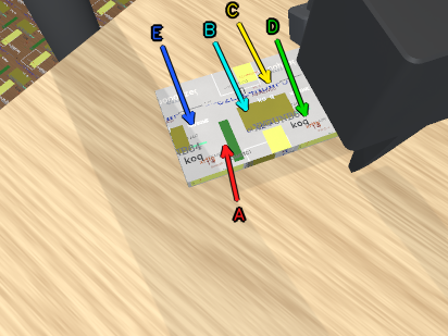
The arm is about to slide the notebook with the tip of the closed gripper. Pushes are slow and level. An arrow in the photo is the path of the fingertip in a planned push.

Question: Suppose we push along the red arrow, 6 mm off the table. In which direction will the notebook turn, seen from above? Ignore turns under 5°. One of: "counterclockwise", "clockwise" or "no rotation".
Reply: clockwise

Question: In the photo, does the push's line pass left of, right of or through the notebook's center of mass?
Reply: Left of it

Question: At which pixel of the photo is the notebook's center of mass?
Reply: (249, 112)

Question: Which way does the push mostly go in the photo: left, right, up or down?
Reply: up
